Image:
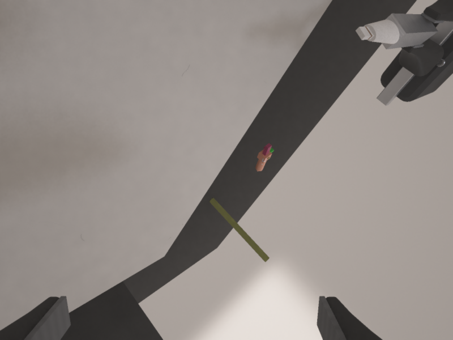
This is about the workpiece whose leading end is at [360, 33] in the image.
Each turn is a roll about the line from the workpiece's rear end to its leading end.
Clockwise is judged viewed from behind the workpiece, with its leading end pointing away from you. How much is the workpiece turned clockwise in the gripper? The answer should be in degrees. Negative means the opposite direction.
-17.6

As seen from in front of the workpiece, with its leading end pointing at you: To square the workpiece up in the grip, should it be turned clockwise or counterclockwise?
Counterclockwise
